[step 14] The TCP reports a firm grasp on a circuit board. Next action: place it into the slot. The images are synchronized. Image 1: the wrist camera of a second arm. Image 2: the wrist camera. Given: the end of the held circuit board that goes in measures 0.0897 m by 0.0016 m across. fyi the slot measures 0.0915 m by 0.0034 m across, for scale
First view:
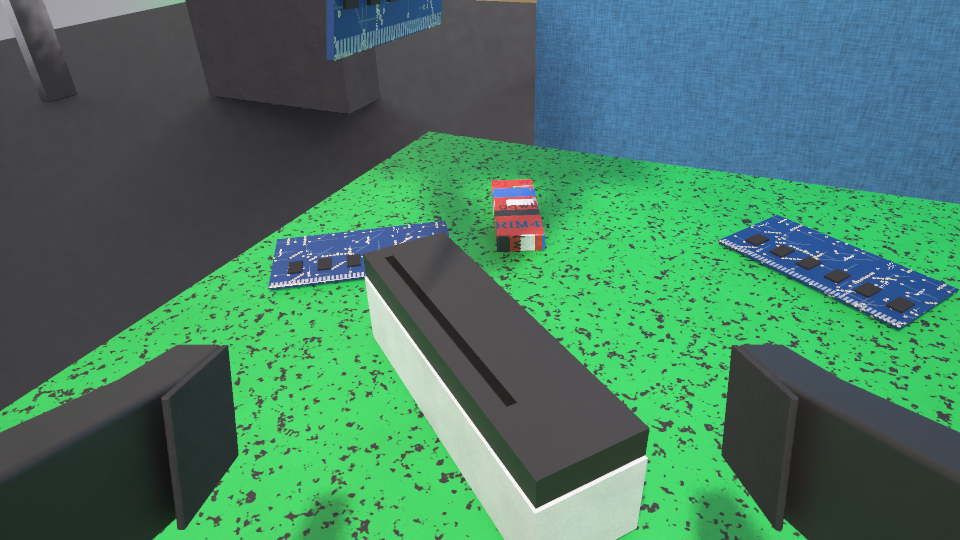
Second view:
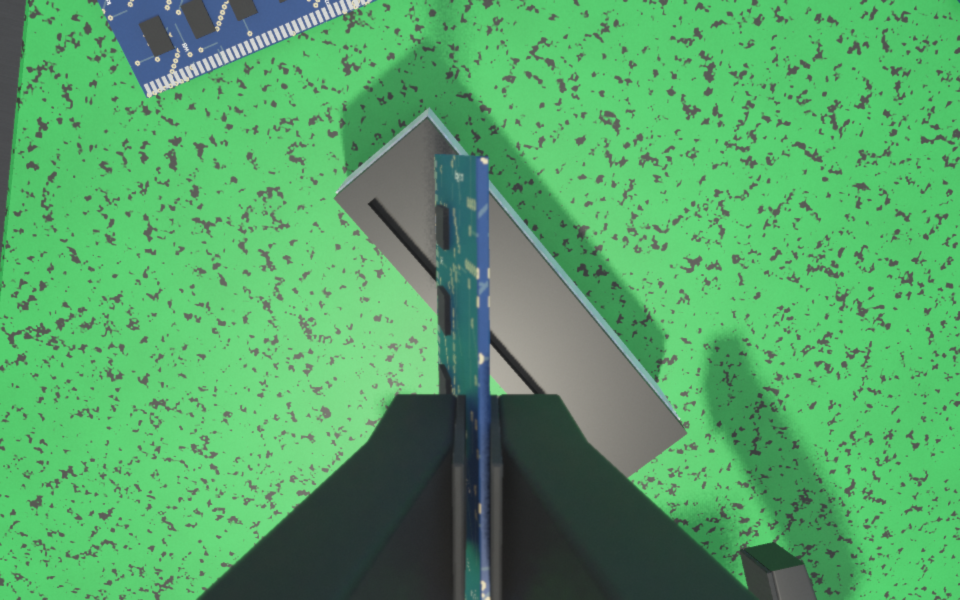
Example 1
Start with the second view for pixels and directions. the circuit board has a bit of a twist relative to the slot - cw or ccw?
cw
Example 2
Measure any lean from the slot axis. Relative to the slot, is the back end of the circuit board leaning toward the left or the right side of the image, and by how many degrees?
Toward the right side, 7 degrees
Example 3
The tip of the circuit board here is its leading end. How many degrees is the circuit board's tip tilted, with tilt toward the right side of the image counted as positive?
-7°
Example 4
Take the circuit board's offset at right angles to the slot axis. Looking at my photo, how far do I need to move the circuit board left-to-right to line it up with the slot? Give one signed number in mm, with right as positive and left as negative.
+9.0 mm
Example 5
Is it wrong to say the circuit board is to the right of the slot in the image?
Yes
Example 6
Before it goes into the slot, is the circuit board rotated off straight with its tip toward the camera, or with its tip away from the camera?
It's rotated with its tip away from the camera.
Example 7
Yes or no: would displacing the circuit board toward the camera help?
No
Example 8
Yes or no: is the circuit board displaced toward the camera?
Yes
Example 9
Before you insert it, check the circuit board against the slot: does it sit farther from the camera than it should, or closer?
Closer
